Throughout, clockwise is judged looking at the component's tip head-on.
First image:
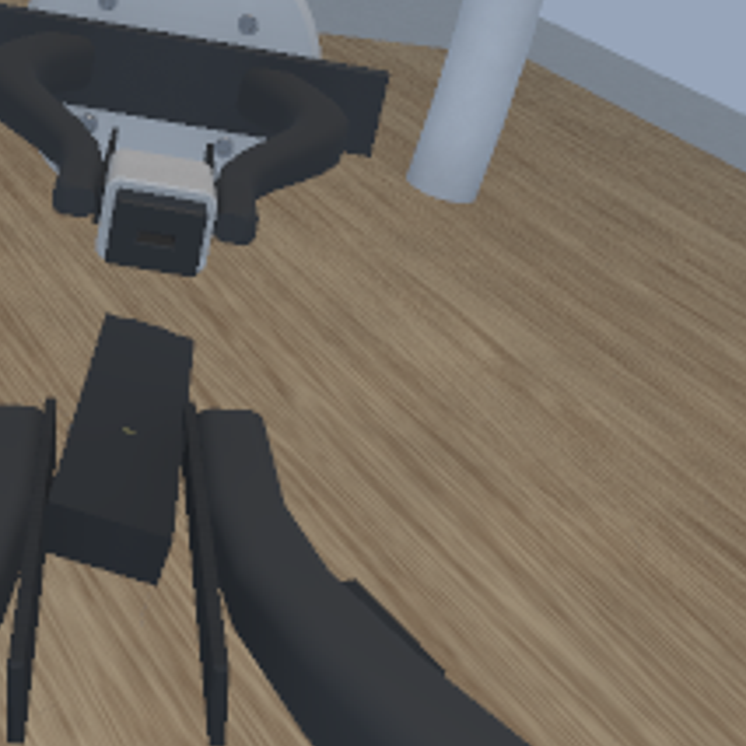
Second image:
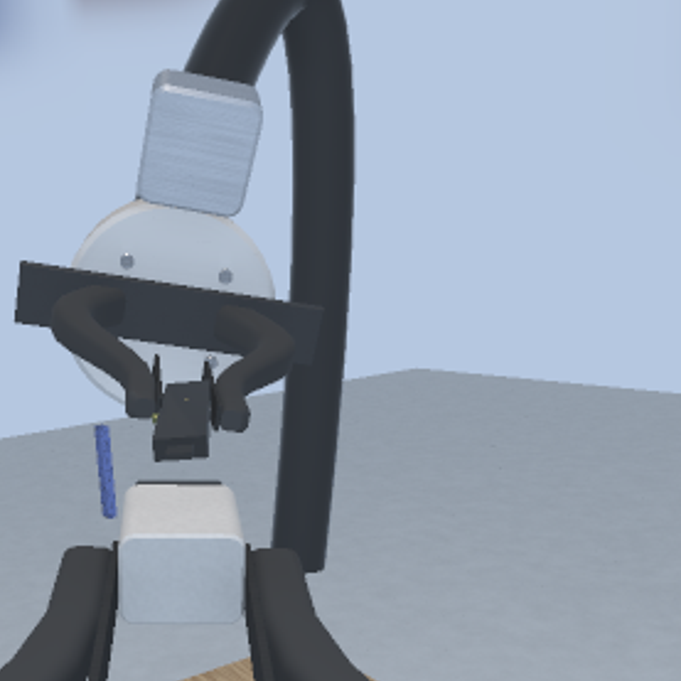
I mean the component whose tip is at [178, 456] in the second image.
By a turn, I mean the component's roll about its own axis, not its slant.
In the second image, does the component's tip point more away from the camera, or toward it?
Toward

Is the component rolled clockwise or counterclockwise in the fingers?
Counterclockwise
